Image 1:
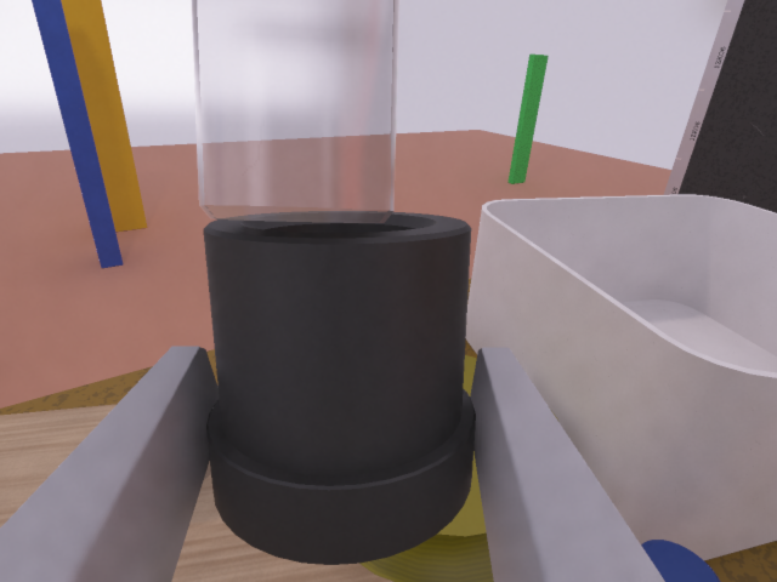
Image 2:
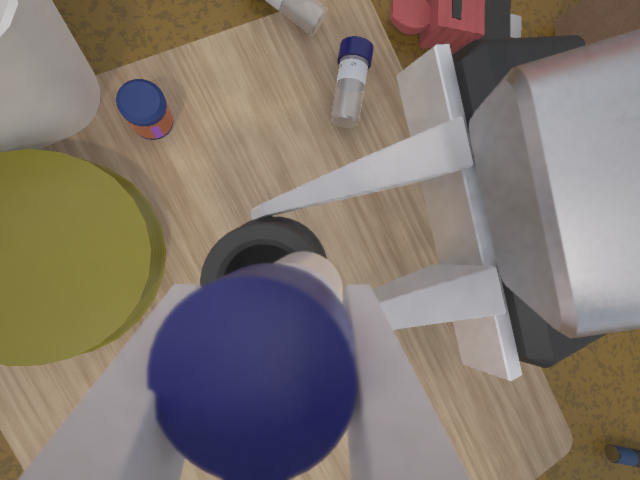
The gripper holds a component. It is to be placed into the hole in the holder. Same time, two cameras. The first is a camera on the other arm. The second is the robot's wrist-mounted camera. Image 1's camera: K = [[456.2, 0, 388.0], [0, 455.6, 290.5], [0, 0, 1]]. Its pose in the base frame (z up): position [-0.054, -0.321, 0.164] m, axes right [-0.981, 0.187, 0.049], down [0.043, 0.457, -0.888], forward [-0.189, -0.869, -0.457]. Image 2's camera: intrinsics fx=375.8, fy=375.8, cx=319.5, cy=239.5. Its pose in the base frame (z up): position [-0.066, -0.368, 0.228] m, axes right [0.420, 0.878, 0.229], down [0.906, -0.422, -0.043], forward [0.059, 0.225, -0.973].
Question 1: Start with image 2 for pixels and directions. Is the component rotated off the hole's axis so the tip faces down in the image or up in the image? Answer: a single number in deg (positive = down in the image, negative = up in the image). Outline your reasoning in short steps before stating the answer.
Tip at (304, 289)
30 mm back along its center line: (278, 333)
If it were straight, that would be at (301, 333)
The difference has a component of 0.7 px down in the image
At about 7.85 px/mm, that's 0.7 / 7.85 = 0.1 mm
Its tail end leans asin(0.1 / 30) = 0° that way
So: 0

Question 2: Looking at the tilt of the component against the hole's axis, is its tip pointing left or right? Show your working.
Tip at (304, 289)
30 mm back along its center line: (278, 333)
If it were straight, that would be at (301, 333)
The difference has a component of 22.8 px left
At about 7.98 px/mm, that's 22.8 / 7.98 = 2.9 mm
Its tail end leans asin(2.9 / 30) = 6° that way, so its tip points right
So: right

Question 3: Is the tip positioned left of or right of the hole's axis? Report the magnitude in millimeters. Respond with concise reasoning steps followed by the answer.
Tip at (304, 289), hole at (263, 285)
Gap along the axis ≈ 0.8 mm
Pushed straight in, it lands at (304, 288)
Its miss has a component of 41.2 px right
Scale that way ≈ 4.84 px/mm
Offset = 41.2 / 4.84 = 8.5 mm
So: 8.5 mm right

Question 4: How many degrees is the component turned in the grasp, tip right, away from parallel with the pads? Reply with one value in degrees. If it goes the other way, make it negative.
5

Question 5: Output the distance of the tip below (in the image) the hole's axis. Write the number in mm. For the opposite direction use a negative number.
0.6

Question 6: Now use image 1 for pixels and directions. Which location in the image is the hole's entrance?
(341, 220)

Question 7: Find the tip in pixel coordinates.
(300, 220)

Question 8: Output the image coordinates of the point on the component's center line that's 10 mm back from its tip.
(299, 95)

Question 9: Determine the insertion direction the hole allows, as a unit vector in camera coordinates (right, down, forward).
[-0.01, 0.97, 0.25]

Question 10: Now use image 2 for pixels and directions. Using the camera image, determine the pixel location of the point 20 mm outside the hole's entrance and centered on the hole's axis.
(247, 308)

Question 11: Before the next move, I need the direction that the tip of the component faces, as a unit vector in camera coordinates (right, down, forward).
[0.07, -0.06, 1.00]

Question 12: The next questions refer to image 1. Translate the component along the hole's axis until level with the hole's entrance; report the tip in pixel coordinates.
(300, 230)

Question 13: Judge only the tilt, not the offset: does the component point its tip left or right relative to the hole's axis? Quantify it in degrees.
2° left

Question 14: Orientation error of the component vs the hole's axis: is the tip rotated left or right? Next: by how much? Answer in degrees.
2° left

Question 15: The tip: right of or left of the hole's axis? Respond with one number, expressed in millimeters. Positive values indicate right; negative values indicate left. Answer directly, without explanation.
-3.7
